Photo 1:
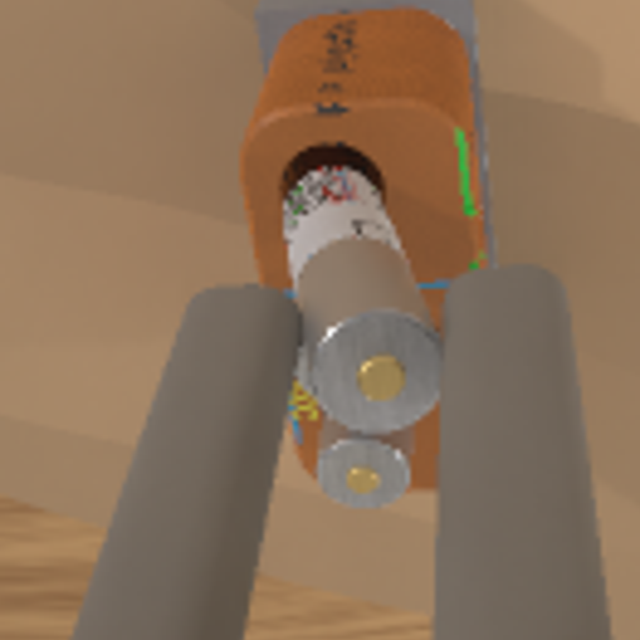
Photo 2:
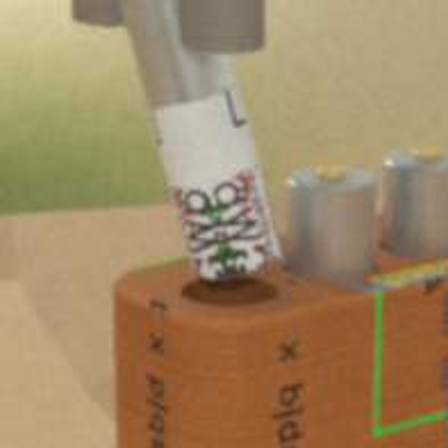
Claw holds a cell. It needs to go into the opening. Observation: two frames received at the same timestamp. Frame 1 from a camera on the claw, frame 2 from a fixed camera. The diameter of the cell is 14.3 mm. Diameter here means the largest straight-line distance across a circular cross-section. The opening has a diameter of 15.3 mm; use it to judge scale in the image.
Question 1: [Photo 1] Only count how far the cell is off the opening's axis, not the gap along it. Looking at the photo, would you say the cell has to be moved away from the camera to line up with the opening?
No
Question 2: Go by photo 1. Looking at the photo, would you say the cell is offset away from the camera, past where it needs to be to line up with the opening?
Yes
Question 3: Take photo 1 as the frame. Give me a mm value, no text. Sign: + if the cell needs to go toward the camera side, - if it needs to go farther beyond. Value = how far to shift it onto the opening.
1.7
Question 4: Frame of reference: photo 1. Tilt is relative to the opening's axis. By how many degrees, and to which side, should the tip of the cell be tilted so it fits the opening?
9° to the right
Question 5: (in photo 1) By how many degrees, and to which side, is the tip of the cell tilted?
9° to the left
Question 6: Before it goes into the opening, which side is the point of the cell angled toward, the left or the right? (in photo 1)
It's angled toward the left.
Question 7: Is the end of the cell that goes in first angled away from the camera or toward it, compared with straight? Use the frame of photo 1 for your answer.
away
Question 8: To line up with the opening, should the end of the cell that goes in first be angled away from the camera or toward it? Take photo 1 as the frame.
toward
